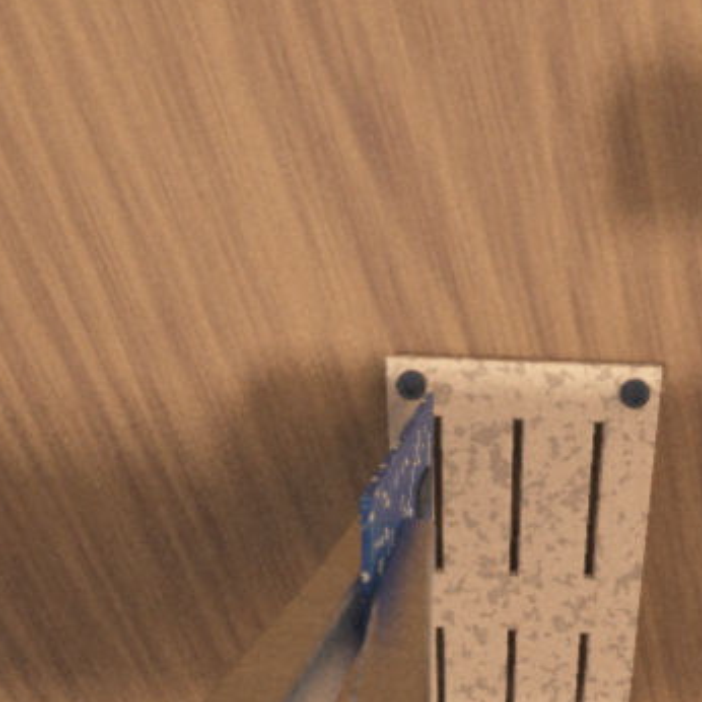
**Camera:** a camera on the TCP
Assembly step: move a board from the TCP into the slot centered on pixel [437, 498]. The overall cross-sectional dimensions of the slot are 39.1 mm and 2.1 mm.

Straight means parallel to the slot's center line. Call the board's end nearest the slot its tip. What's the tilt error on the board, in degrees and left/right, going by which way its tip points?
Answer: 2° right
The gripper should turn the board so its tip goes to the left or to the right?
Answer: So the tip goes to the left.
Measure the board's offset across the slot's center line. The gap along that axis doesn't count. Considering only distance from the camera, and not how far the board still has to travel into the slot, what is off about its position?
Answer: It is too close to the camera
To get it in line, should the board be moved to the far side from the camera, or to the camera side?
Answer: To the far side from the camera, 7 mm.
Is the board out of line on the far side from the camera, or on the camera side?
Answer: On the camera side, 7 mm.
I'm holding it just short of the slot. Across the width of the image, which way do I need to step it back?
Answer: To the right.
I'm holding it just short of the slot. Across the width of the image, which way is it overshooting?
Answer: To the left.
